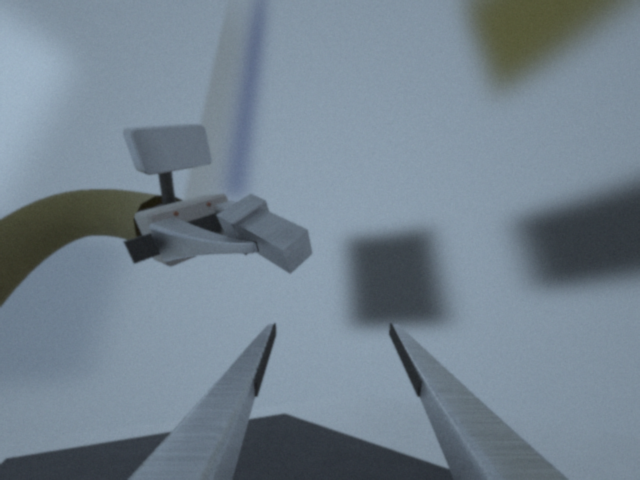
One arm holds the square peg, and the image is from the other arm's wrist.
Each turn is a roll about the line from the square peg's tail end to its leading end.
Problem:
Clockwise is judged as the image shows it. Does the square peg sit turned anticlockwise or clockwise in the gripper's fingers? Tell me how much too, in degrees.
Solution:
Anticlockwise, 15°

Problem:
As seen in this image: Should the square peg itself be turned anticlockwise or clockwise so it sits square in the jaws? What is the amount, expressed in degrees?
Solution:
Clockwise, 15°

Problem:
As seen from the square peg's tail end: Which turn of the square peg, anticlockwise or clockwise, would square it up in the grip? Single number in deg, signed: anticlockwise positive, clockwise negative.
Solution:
15

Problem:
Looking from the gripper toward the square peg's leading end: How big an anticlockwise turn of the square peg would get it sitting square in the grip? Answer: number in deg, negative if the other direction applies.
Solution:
15
